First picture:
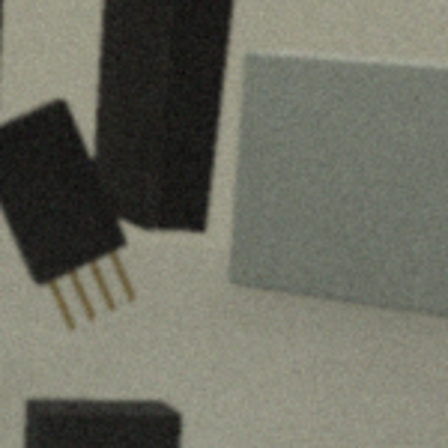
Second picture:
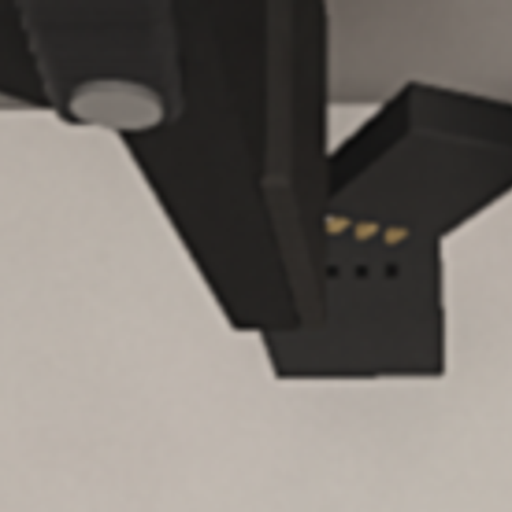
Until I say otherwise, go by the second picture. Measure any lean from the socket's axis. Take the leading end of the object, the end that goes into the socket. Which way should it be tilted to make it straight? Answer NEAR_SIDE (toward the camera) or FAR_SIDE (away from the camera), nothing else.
NEAR_SIDE
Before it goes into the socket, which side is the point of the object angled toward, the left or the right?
It's angled toward the left.
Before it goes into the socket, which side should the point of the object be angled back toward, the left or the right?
It should be angled back toward the right.
